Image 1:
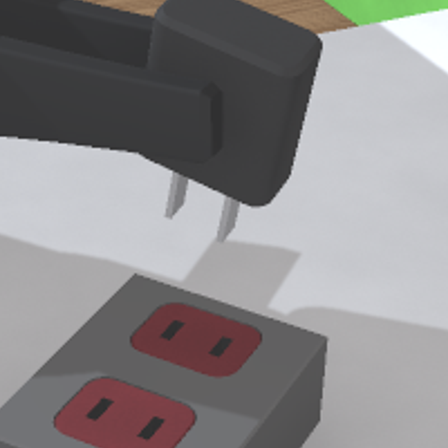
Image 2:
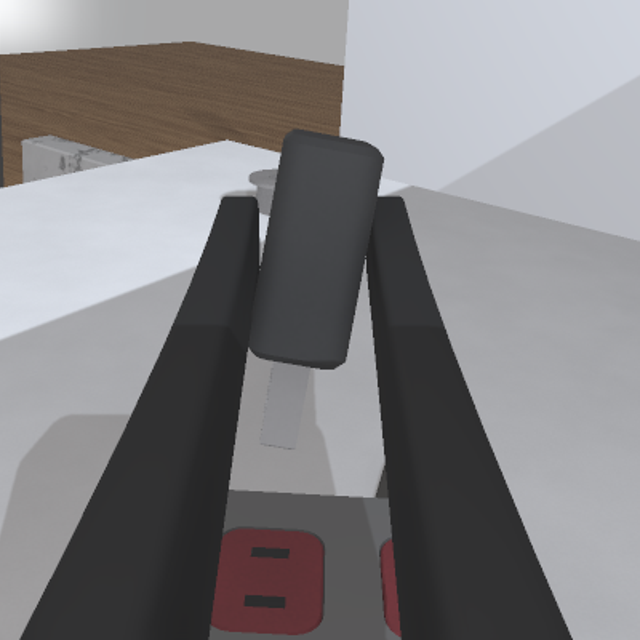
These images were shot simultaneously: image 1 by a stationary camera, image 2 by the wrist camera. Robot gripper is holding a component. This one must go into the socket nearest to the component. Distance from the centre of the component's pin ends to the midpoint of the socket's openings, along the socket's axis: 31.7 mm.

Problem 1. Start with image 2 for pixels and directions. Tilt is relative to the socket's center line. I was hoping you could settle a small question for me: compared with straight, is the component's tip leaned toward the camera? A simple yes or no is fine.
Yes

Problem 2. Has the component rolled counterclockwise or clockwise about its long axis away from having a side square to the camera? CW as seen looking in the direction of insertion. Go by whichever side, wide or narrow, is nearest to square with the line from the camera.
Counterclockwise

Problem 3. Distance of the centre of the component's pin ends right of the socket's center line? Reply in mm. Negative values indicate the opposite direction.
0.5

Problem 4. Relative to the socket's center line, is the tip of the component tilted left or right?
Left

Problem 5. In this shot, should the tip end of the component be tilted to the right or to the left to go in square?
It should be tilted to the right.
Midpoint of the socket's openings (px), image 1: x=196, y=338
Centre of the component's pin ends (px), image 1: x=199, y=223
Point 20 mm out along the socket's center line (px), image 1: x=199, y=266
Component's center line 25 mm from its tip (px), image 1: x=217, y=137
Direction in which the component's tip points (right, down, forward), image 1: [-0.15, 0.73, 0.66]
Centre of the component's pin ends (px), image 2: x=278, y=432
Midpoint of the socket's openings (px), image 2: x=267, y=576
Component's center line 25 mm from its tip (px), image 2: x=302, y=299
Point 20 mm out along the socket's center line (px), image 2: x=272, y=486
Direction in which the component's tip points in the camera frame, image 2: [-0.18, 0.98, 0.07]
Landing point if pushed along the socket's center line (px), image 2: x=270, y=577
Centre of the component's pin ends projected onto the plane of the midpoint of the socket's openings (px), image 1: x=194, y=339

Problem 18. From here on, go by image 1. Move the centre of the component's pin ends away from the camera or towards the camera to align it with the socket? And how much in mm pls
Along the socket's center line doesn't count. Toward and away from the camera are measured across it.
0.4 mm away
